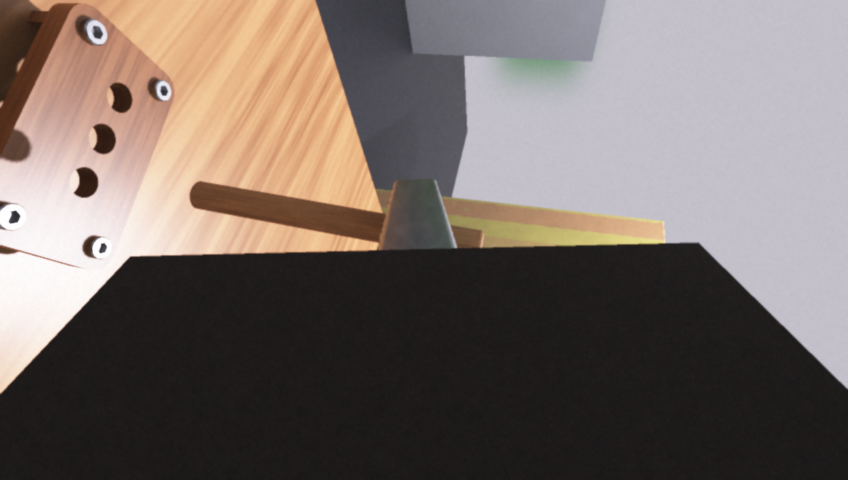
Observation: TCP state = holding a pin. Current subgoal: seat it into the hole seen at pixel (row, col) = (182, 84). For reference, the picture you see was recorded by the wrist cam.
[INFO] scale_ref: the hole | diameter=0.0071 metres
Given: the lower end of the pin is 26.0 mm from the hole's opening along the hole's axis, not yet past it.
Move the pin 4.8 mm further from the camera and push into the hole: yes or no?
No. That move goes the wrong way. Swing the pin's tail end 3 degrees toward the top of the picture, pivoting on its tip. Shift the pin 4.8 mm nearer to the camera. Then slide it straight in.
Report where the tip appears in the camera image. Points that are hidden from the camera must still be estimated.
[197, 194]
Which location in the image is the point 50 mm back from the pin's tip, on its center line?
[409, 233]
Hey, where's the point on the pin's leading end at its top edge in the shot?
[200, 180]
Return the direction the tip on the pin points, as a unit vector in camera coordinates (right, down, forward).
[-0.97, -0.18, 0.18]
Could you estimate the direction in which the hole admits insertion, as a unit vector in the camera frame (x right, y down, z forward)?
[-0.97, -0.13, 0.21]
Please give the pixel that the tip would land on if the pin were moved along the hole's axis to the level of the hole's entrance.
[103, 182]
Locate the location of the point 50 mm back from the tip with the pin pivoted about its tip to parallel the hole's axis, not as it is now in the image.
[409, 221]
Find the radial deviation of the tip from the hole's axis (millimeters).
4.8 mm
